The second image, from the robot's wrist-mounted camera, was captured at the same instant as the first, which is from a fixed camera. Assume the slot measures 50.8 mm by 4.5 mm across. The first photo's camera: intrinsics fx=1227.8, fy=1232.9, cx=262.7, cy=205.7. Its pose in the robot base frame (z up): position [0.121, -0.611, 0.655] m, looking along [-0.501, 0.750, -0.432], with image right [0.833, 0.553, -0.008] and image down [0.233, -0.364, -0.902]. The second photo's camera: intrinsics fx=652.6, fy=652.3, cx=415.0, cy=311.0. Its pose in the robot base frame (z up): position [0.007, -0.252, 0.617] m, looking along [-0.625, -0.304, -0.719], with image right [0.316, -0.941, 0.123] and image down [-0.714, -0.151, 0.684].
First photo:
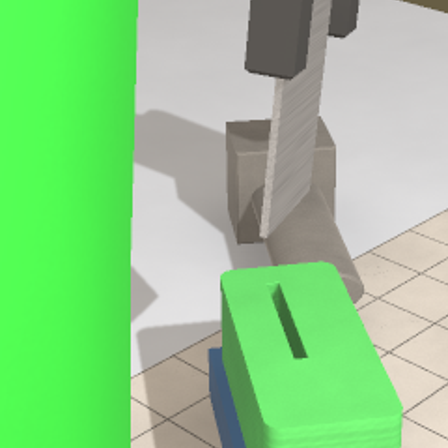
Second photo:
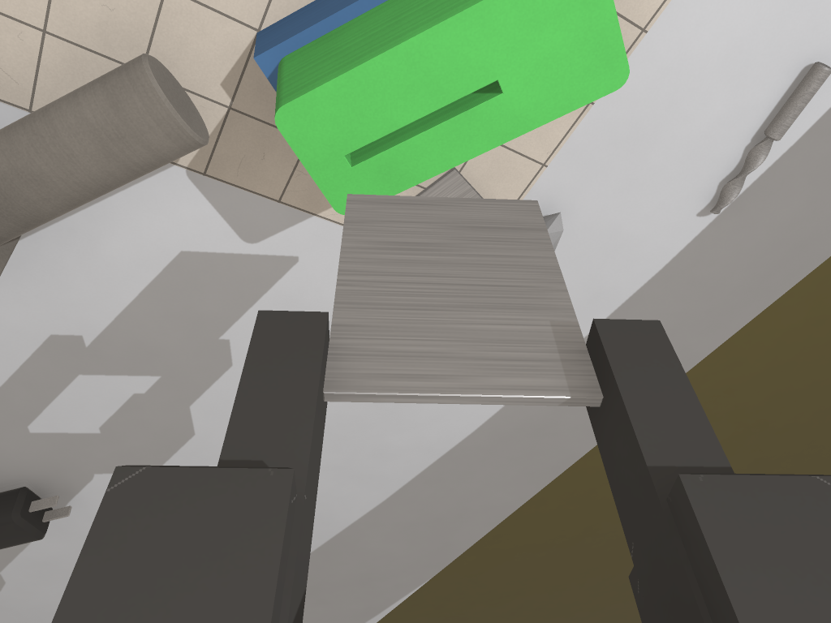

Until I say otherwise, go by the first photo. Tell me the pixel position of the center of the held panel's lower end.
(285, 212)
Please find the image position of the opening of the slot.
(286, 318)
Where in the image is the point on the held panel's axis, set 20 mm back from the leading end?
(292, 155)
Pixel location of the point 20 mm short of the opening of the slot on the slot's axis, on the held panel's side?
(286, 267)
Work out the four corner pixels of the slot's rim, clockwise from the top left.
(266, 283), (278, 282), (307, 357), (294, 359)
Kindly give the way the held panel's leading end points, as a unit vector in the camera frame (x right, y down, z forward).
[-0.09, 0.93, 0.36]
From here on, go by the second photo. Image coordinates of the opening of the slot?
(422, 125)
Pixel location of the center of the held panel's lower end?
(442, 200)
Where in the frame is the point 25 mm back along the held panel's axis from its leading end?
(448, 255)
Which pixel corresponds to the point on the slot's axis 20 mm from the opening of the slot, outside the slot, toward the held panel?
(431, 159)
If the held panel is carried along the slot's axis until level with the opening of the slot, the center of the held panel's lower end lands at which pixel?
(422, 125)
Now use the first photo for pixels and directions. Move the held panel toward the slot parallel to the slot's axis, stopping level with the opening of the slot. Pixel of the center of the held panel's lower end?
(285, 318)
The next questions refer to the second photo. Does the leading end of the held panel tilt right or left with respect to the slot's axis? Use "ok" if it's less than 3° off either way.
right
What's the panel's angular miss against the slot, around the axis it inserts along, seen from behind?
28 degrees clockwise
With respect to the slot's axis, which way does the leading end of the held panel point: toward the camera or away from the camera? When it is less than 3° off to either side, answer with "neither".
away
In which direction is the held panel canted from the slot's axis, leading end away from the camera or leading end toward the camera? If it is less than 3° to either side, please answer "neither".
away
